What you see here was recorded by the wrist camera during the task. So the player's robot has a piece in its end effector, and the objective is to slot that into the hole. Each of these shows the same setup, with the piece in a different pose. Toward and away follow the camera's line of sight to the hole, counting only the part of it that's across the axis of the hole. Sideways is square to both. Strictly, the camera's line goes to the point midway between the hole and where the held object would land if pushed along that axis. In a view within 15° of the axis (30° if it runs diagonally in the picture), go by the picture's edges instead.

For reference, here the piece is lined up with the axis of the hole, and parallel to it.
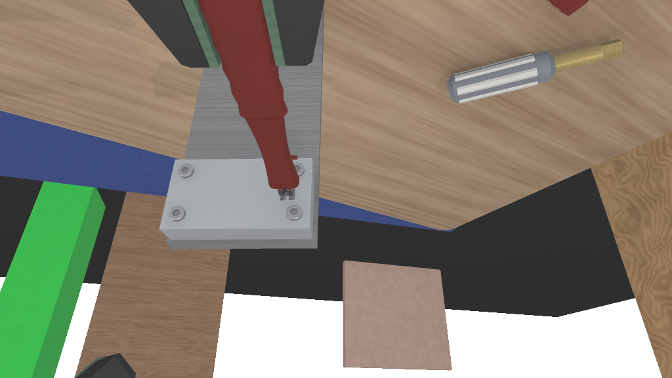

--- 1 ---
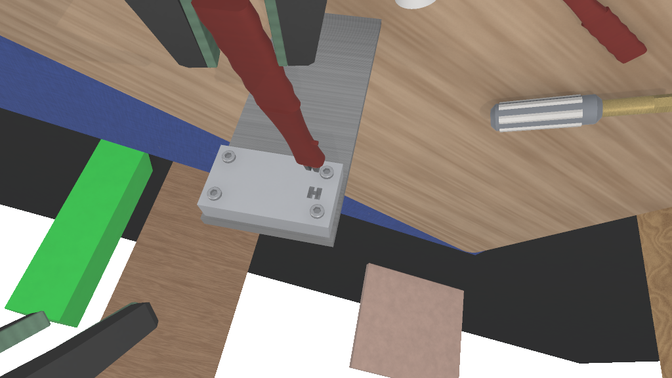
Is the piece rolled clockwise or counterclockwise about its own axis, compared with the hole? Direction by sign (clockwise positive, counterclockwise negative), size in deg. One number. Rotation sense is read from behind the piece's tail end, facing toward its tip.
6
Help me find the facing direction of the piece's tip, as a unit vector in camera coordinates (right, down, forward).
[0.17, 0.32, 0.93]

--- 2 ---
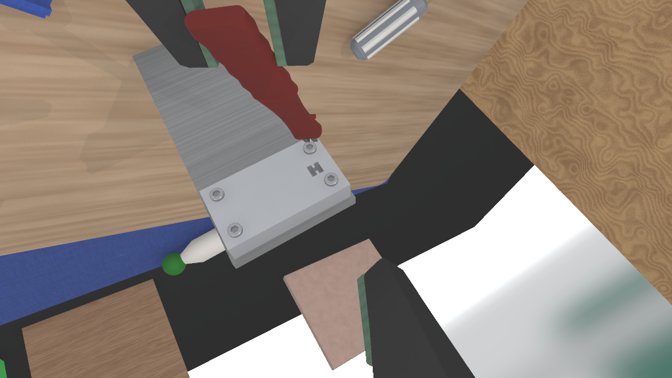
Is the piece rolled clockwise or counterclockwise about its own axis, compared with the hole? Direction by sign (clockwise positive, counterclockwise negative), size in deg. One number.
31
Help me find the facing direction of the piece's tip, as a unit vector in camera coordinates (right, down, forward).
[0.16, 0.14, 0.98]

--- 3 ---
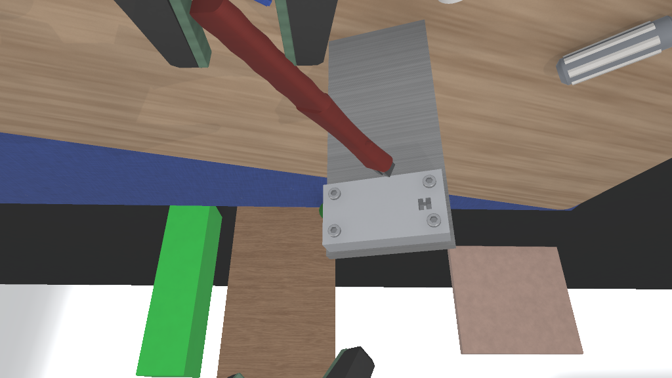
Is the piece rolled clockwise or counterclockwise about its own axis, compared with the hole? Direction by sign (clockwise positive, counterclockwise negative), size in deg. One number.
30
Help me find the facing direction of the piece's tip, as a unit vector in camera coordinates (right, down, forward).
[0.53, 0.36, 0.77]

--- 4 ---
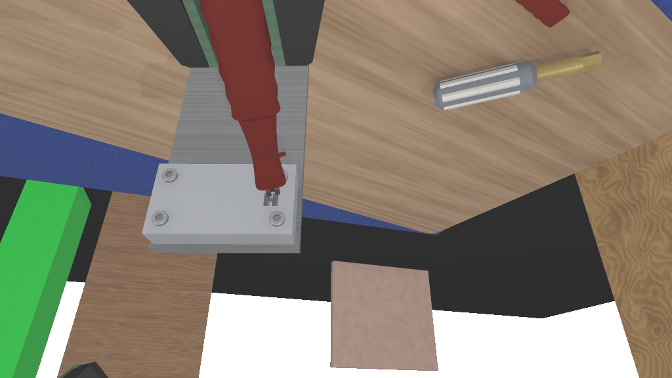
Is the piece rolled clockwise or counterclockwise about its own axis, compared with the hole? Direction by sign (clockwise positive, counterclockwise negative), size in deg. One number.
-16
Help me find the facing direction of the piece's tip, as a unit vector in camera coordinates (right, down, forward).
[-0.04, 0.47, 0.88]

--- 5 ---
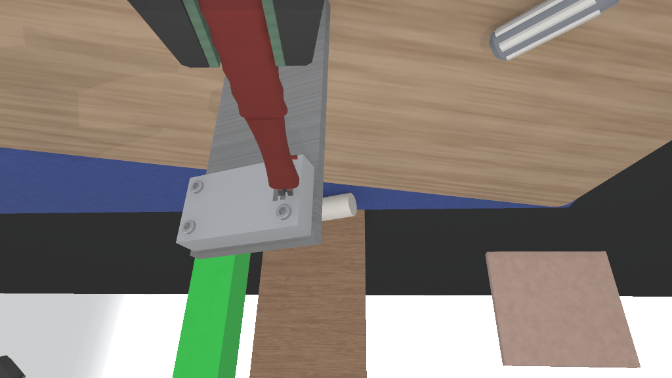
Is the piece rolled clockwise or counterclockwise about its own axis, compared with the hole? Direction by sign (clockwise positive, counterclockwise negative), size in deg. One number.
-1
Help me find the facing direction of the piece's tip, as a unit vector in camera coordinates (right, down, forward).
[0.03, 0.47, 0.88]

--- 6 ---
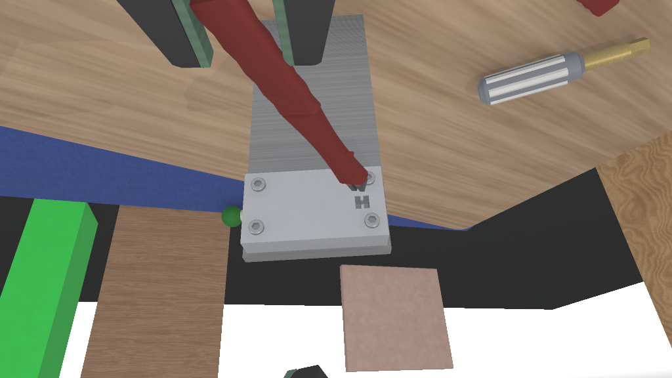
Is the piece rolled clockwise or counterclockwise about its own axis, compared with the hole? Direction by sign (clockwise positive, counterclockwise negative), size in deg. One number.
20
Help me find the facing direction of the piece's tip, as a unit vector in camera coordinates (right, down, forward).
[0.40, 0.44, 0.80]

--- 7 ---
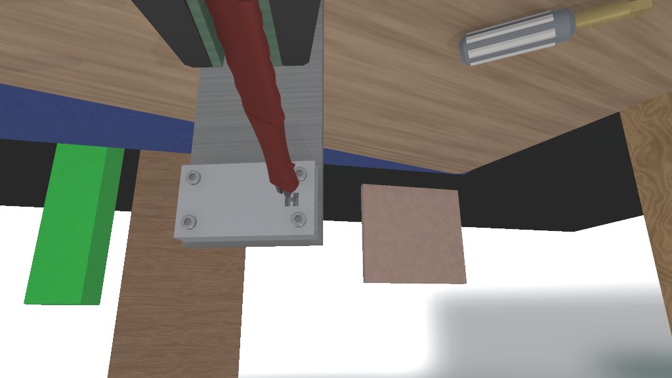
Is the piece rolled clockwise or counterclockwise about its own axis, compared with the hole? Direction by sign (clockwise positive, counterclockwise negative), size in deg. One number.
31
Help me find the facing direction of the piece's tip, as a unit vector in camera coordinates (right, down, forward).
[0.03, 0.47, 0.88]
